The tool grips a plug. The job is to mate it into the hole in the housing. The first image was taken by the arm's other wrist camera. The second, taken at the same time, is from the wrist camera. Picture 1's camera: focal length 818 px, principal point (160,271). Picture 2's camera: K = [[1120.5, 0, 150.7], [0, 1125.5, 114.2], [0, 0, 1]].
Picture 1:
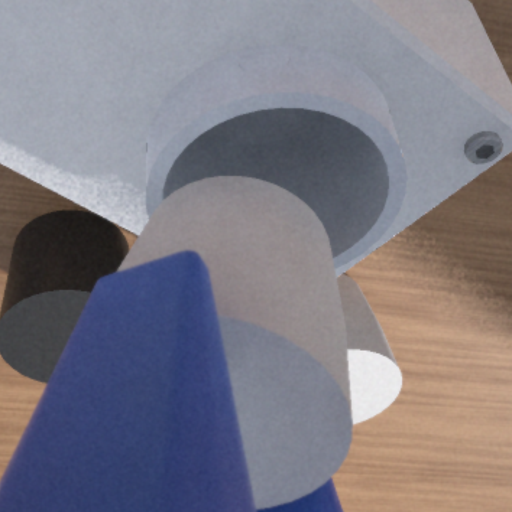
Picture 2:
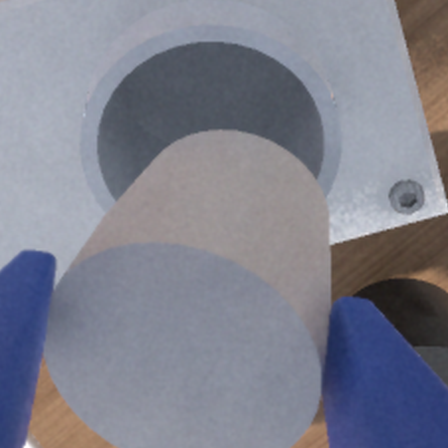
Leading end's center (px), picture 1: (235,255)
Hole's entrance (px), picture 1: (274,199)
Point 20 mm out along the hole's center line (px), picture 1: (290,313)
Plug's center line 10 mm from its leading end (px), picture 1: (227,301)
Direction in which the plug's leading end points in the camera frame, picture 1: [0.18, -0.62, 0.77]
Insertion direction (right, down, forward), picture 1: [0.00, -0.74, 0.67]
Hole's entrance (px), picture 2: (210,148)
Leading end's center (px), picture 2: (232,216)
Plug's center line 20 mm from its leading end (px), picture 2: (199,306)
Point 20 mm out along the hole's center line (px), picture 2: (213,223)
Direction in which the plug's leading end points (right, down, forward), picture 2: [0.26, -0.46, 0.85]
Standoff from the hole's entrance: 4 mm
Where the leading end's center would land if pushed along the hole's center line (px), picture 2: (231,202)
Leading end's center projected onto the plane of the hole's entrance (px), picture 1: (234,236)
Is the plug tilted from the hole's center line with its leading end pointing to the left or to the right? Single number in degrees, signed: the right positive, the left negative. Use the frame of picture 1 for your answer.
9
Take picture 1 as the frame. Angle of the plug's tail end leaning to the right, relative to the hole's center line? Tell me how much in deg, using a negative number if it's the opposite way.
-9
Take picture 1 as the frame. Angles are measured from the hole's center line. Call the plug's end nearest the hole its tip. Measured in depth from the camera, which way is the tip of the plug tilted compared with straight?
Away from the camera
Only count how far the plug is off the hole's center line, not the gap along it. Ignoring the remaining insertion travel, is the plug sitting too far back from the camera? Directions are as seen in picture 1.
Yes.
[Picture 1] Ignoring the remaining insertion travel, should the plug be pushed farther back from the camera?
No.
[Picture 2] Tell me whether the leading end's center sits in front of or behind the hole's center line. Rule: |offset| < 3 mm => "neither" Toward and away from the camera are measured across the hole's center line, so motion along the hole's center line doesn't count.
Behind
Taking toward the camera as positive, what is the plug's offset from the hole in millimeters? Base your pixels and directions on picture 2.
-8 mm
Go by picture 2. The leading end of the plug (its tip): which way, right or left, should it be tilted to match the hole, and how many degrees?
Left, 14°
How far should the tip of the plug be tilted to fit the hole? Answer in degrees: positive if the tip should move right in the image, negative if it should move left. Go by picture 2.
-14°
